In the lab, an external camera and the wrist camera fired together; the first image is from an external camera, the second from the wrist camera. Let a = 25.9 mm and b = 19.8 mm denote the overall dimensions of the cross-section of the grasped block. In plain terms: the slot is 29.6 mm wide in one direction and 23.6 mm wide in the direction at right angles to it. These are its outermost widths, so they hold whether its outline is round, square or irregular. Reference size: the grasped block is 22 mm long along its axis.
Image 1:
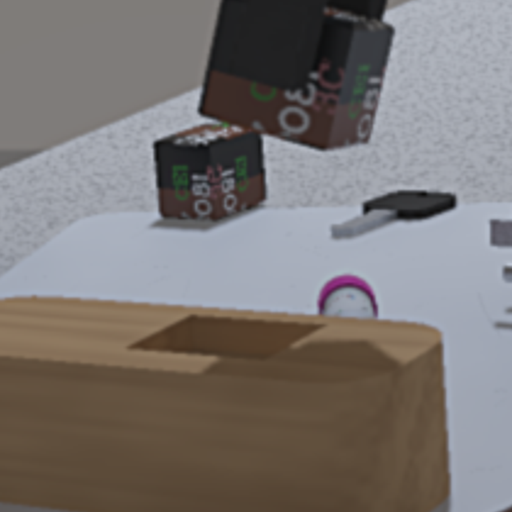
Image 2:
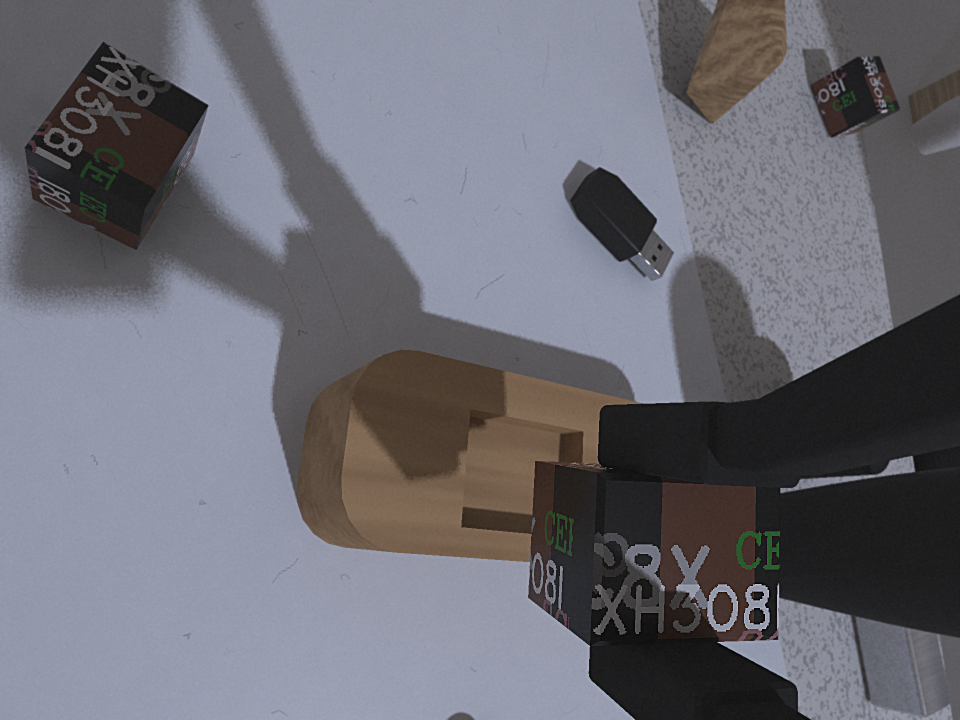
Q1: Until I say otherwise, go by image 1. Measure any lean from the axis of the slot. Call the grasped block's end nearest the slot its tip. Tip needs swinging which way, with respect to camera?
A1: Away from the camera.
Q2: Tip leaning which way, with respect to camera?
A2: Toward the camera.
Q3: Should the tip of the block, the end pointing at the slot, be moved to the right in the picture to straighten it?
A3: Yes
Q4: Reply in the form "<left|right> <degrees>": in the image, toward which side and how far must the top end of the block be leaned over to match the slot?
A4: left 17
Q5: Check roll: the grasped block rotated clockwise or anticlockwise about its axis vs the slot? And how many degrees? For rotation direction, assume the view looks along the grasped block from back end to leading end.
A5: anticlockwise, 5 degrees
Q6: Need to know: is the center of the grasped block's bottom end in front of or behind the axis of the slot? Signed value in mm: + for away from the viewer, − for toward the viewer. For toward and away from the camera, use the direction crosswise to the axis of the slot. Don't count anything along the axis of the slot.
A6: 5.3
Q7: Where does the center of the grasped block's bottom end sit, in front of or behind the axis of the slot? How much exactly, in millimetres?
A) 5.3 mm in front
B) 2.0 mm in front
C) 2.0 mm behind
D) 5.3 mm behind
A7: D
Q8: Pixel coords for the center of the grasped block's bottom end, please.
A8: (282, 131)
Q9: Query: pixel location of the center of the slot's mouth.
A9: (225, 336)
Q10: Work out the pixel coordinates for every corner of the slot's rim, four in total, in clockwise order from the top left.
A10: (123, 348), (190, 314), (327, 324), (264, 360)
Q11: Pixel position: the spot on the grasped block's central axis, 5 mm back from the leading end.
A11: (288, 104)
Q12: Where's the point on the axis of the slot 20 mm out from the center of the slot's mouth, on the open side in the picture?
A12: (216, 230)
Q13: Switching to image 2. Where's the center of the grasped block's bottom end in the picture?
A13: (608, 529)
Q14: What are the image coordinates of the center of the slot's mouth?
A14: (526, 475)
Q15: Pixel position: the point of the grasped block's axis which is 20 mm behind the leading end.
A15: (682, 555)
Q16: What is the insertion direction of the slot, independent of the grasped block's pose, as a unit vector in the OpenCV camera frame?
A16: [-0.51, 0.21, 0.84]
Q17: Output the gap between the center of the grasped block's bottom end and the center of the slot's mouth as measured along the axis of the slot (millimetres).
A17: 35.8 mm
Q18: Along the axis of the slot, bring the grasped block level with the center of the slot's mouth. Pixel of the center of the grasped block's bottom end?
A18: (488, 527)
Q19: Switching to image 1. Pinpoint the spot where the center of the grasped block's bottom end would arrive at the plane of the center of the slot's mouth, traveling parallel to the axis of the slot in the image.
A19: (297, 323)
